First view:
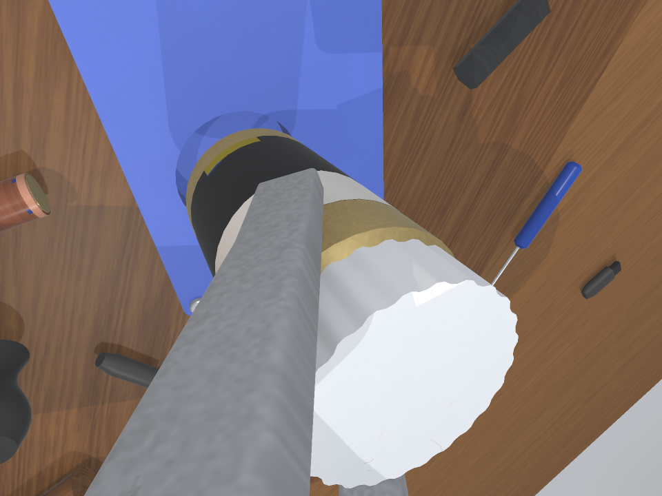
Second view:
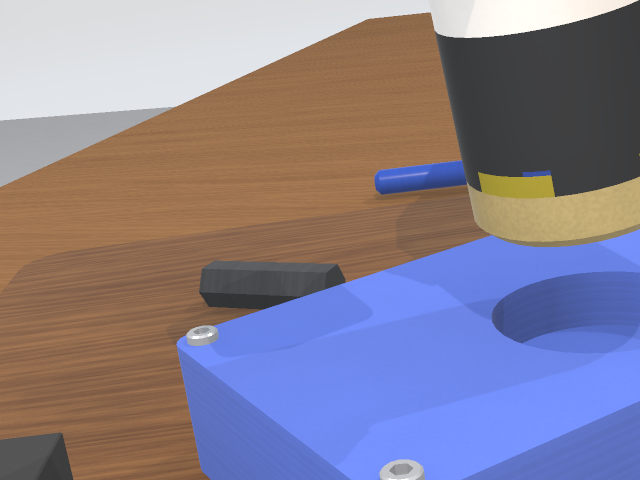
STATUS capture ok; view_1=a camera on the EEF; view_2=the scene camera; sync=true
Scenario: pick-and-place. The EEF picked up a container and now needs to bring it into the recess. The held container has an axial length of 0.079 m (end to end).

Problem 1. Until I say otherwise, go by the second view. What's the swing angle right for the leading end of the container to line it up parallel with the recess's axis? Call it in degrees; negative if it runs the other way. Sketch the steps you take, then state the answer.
Leading end at x=579, y=206
30 mm back along its center line: x=553, y=49
If it were straight, that would be at x=567, y=44
The difference has a component of 14.9 px left
At about 5.86 px/mm, that's 14.9 / 5.86 = 2.5 mm
Its back end leans asin(2.5 / 30) = 5° that way, so its leading end points right
Answer: -5

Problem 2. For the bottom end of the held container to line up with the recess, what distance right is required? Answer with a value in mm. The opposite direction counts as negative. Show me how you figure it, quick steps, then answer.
Leading end at x=579, y=206, recess at x=598, y=308
Gap along the axis ≈ 22.1 mm
Pushed straight in, it lands at x=587, y=317
Its miss has a component of 11.3 px left
Scale that way ≈ 5.36 px/mm
Offset = 11.3 / 5.36 = 2.1 mm
Answer: +2.1

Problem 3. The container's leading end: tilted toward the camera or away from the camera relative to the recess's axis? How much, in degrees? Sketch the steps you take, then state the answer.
If it were straight, the container would be seen about 73° from end-on
It's seen about 68° from end-on
Its back end leans 73 - 68 = 5° toward the camera, so its leading end points away from the camera
Answer: away, 5 degrees

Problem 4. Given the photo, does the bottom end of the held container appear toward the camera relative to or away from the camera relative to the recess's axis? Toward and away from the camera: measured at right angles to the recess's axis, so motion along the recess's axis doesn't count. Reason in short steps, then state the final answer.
The second view: leading end at x=579, y=206, recess at x=598, y=308
The first view: leading end at x=255, y=195, recess at x=241, y=174
Let g be the gap along the axis, d the offset away from the second view's camera, and s the offset to the right in the second view
s ≈ -2.1 mm
In the second view it looks 18.9 mm out along the axis: 0.93 g + 0.38 d = 18.9
In the first view it looks 7.0 mm out along the axis: 0.5 g + 0.76 d + 0.43 s = 7.0
Solving: g = 22.0 mm, d = -4.1 mm
Answer: toward
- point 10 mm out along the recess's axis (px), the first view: x=251, y=187
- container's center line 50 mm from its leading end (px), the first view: x=329, y=286
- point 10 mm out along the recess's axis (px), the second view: x=595, y=260
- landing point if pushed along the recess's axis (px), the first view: x=233, y=164
